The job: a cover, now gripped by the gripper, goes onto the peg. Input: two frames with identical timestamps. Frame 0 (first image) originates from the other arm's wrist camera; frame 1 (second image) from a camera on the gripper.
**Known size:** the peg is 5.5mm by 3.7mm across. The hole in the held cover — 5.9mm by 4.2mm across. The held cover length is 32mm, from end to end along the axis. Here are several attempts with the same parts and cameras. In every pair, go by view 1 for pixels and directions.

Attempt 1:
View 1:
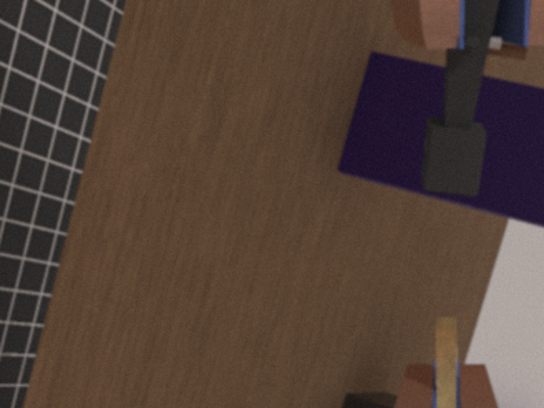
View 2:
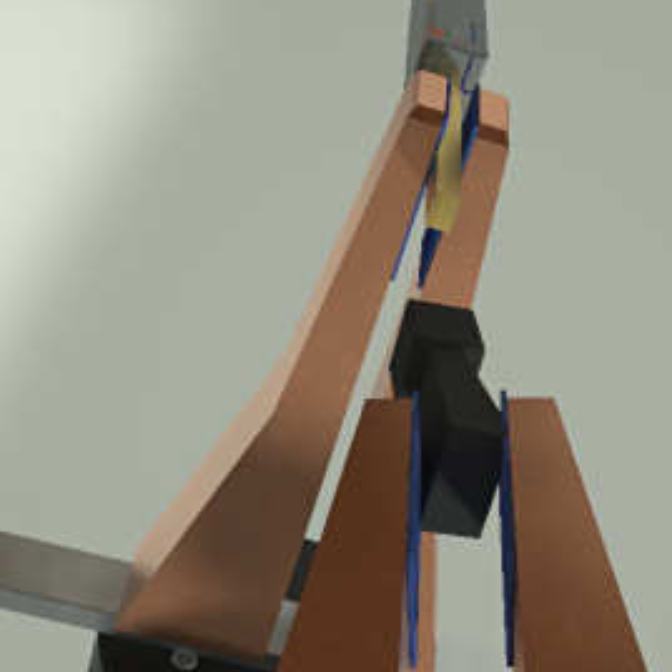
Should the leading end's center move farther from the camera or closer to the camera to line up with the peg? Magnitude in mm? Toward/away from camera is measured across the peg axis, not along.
Farther, 5.4 mm
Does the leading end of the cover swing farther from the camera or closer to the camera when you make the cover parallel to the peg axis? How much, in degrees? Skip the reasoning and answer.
Farther, 2°
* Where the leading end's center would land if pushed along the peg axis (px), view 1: (448, 335)

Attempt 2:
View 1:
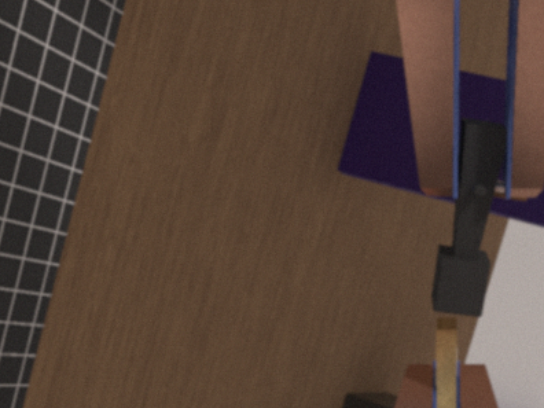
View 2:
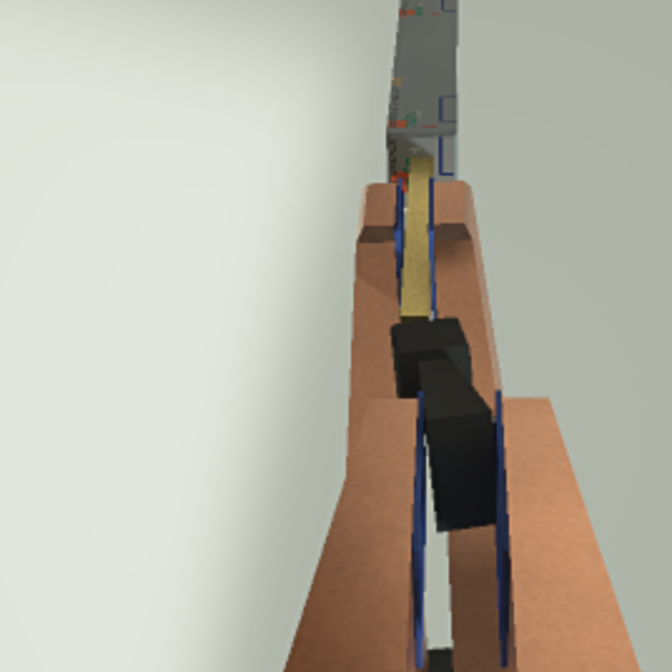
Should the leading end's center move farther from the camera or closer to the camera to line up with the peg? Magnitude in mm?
Farther, 1.2 mm
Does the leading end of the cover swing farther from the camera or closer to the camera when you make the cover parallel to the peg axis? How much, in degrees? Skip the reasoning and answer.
Farther, 7°
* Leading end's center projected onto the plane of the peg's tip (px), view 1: (455, 326)

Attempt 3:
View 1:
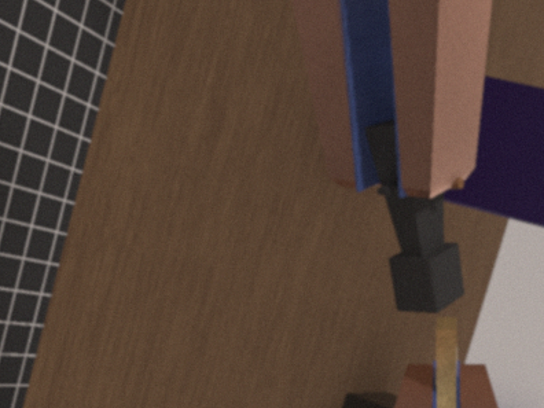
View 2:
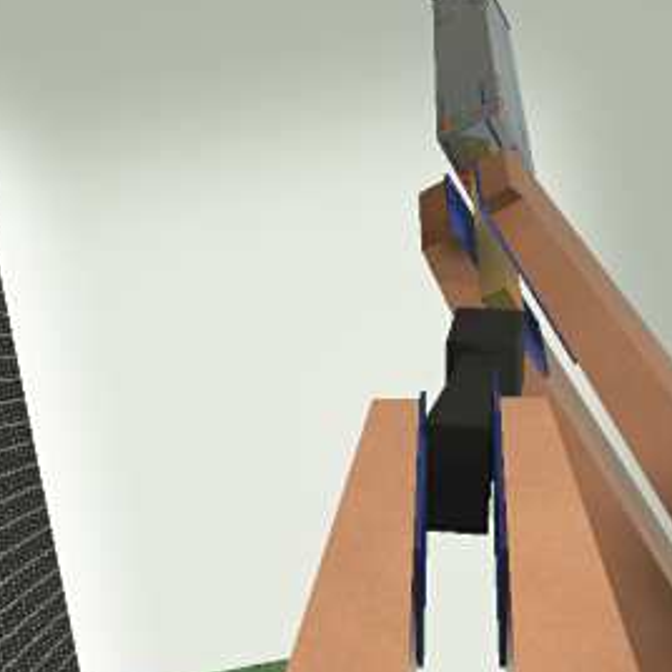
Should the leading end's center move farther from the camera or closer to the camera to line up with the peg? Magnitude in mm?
Farther, 1.4 mm
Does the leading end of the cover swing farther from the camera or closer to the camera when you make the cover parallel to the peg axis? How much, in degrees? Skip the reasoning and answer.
Farther, 5°
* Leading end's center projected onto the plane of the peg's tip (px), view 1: (431, 326)
